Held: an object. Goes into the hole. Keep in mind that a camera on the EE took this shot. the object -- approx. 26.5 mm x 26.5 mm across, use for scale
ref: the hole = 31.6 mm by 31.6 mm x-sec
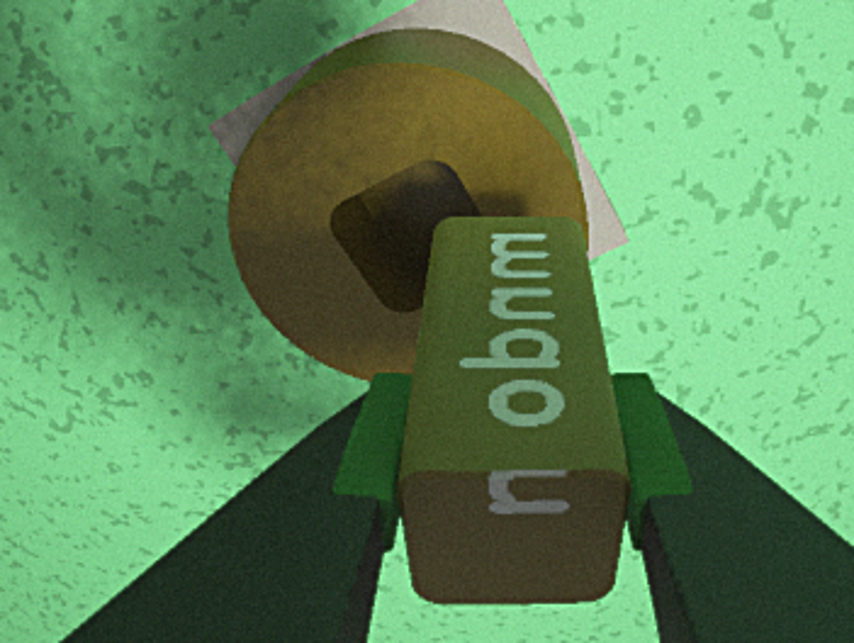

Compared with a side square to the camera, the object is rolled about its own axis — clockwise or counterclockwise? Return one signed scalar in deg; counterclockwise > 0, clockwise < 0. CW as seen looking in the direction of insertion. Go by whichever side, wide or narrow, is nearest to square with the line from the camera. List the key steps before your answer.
Across its tip, its midline runs from (440, 279) to (576, 278)
Square to the camera, that would run from (440, 280) to (576, 277)
So it's rolled about 1° clockwise
=> -1

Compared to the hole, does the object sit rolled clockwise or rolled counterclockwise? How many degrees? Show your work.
Across its tip, its midline runs from (440, 279) to (576, 278)
Matched to the hole, that would run from (449, 305) to (570, 251)
So it's rolled about 28° clockwise
=> 28° clockwise

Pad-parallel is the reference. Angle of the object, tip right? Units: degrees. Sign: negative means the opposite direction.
-1

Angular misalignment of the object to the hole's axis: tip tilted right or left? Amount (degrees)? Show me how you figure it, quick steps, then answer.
Tip at (508, 279)
50 mm back along its center line: (512, 483)
If it were straight, that would be at (508, 477)
The difference has a component of 5.3 px right
At about 7.65 px/mm, that's 5.3 / 7.65 = 0.7 mm
Its tail end leans asin(0.7 / 50) = 1° that way, so its tip points left
=> 1° left

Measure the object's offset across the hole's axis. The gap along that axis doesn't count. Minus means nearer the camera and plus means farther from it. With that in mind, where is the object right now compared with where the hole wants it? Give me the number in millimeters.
-9.4 mm

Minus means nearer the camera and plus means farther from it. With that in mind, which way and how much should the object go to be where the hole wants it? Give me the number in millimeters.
+9.4 mm

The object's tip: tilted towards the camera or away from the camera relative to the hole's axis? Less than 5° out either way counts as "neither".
neither

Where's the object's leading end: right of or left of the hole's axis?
Right

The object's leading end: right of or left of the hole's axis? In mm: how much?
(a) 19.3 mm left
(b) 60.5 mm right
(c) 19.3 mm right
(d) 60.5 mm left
c
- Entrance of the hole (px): (416, 240)
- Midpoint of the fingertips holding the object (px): (511, 395)
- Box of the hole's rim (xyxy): [318, 149, 512, 320]
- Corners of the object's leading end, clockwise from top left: (436, 218), (580, 218), (573, 333), (443, 334)
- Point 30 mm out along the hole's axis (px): (399, 316)
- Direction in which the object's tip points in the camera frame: [-0.01, -0.51, 0.86]
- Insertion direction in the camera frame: [0.00, -0.49, 0.87]
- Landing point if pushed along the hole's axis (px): (508, 212)
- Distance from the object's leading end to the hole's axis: 21.4 mm
